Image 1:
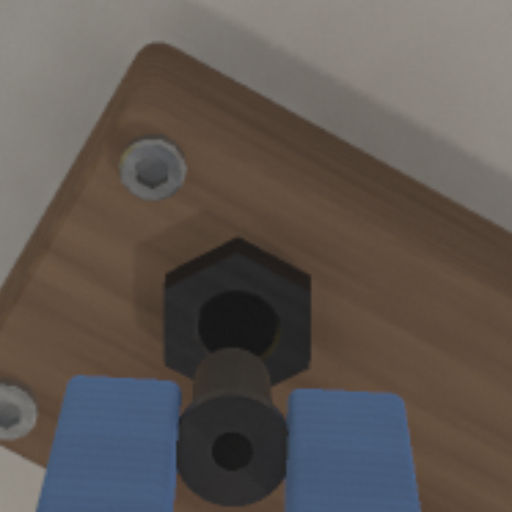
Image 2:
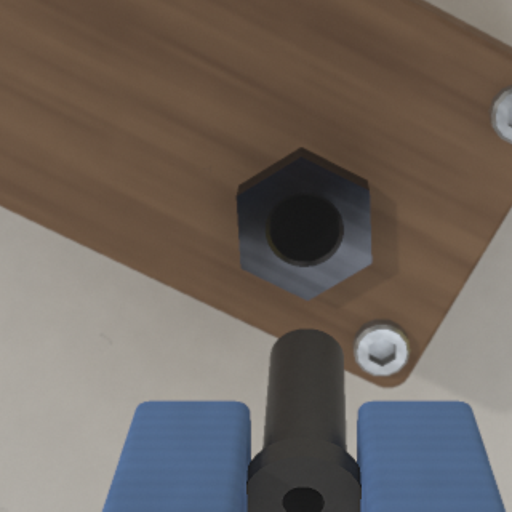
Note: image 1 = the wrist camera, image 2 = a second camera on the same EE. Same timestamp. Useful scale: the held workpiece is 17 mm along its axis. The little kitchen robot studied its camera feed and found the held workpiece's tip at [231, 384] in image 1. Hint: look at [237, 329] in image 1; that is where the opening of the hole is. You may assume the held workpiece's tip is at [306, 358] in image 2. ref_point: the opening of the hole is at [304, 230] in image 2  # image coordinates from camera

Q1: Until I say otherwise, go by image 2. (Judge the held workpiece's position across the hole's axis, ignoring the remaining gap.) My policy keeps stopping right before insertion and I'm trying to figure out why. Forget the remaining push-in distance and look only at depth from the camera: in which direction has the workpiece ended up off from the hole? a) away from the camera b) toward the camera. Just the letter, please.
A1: a
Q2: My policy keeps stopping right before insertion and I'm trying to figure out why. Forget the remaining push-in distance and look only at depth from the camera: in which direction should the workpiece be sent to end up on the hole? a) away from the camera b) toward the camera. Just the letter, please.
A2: b
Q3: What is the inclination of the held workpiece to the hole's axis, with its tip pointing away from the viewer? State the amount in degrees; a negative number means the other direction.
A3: -11.1
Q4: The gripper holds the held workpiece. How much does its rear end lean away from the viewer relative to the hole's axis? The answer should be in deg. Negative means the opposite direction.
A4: 11.1
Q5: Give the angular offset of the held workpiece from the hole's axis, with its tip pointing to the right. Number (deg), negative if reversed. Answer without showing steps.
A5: 1.1
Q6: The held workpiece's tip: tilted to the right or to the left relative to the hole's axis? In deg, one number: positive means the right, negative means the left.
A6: 1.1
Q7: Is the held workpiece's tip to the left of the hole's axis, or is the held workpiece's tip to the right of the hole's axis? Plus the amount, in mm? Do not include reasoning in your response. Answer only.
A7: 0 mm
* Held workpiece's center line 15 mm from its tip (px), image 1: [232, 441]
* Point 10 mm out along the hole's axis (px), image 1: [234, 375]
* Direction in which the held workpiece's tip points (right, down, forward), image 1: [0.06, -0.18, 0.98]
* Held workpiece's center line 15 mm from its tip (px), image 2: [303, 480]
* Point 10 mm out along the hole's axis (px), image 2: [304, 263]
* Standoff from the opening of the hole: 21 mm
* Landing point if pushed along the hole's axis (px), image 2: [306, 271]
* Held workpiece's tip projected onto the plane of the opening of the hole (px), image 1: [237, 285]
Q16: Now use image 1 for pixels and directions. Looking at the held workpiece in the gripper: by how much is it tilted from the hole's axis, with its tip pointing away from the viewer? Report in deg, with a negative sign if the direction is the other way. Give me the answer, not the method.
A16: 11.1
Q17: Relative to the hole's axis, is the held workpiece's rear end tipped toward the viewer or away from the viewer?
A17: Toward
